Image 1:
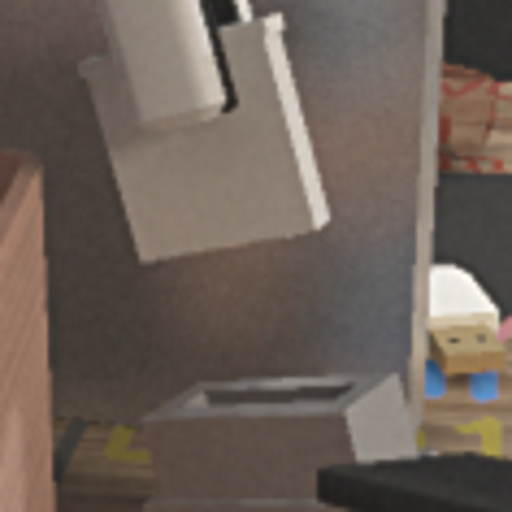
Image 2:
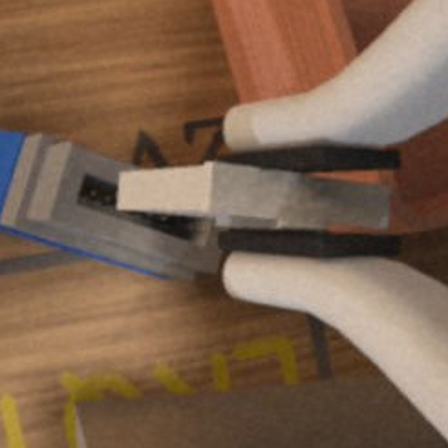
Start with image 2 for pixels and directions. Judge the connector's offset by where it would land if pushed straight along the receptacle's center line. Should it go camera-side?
No.

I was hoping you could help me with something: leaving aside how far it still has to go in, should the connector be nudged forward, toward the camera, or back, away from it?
back

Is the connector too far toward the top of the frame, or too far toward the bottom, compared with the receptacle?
Too far toward the top

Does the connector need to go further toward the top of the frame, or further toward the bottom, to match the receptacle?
Further toward the bottom

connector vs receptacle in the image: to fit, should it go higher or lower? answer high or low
low

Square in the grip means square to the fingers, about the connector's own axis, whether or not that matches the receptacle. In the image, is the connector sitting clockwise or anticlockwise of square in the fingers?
clockwise

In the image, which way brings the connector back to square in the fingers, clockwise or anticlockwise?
anticlockwise

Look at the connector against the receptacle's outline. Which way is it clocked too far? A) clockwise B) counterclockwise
B

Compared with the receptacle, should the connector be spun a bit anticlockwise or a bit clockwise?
clockwise

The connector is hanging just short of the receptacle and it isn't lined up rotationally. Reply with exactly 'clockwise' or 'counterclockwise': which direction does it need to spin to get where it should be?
clockwise
